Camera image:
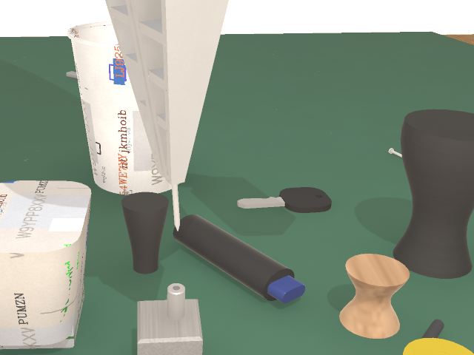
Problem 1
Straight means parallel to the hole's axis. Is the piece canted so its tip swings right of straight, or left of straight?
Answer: Right

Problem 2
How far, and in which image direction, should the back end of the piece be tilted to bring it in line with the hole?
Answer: 4.6° to the right

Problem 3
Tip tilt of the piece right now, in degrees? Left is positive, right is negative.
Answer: -4.6°
